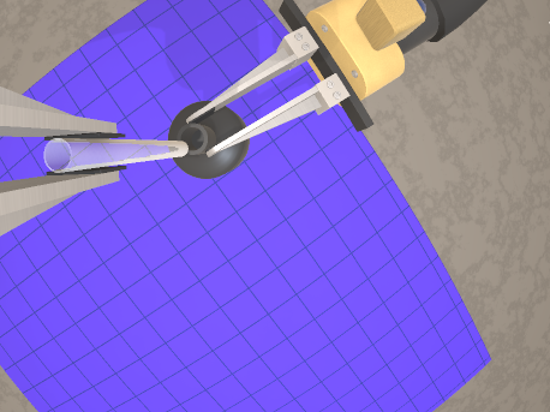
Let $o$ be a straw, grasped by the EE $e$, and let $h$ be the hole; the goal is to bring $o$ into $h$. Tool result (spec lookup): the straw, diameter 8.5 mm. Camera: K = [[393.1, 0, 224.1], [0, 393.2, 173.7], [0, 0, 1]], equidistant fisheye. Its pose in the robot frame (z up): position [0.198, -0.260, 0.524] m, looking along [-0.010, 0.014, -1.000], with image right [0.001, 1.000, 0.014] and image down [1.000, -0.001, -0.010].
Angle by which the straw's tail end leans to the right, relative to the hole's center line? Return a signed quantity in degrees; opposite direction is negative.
0

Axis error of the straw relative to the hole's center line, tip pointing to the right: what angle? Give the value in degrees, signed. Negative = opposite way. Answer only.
0

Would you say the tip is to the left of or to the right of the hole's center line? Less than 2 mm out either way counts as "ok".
Left

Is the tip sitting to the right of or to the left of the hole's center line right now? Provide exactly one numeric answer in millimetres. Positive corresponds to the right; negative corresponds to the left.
-2.8

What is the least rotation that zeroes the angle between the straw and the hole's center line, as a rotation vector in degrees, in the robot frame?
[0, 0, 0]

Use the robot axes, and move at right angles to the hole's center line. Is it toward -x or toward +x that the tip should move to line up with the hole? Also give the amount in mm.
-x, 5.5 mm

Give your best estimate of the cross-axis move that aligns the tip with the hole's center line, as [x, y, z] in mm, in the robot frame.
[-5.5, 2.8, 0.9]

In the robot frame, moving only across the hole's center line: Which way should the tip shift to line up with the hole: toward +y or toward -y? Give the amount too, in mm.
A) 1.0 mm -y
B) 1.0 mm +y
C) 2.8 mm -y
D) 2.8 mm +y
D

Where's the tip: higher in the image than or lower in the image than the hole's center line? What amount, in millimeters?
Lower, 5.5 mm

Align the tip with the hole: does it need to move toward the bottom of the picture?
No
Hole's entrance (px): [192, 138]
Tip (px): [180, 148]
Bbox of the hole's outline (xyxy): [180, 127, 203, 150]
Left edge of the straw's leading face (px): [173, 148]
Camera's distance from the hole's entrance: 23.0 cm
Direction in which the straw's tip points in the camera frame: [0.14, -0.07, 0.99]
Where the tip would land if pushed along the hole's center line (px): [187, 148]
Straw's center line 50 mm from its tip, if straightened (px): [151, 150]
